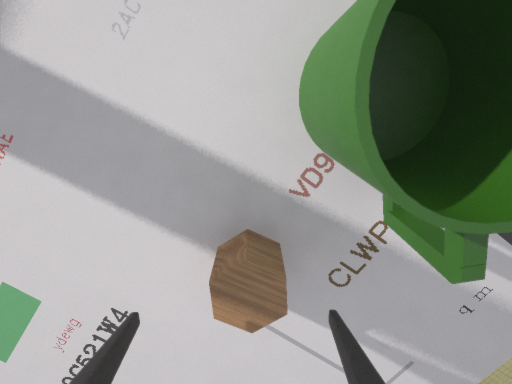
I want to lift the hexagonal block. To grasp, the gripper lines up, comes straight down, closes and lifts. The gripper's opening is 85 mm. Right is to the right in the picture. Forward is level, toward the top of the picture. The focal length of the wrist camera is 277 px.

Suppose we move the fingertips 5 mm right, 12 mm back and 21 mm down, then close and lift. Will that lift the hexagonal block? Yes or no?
No

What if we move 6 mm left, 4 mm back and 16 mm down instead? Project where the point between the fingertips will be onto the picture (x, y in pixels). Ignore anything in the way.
[223, 299]

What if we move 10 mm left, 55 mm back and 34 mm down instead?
[224, 348]

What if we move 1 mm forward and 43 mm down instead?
[239, 262]
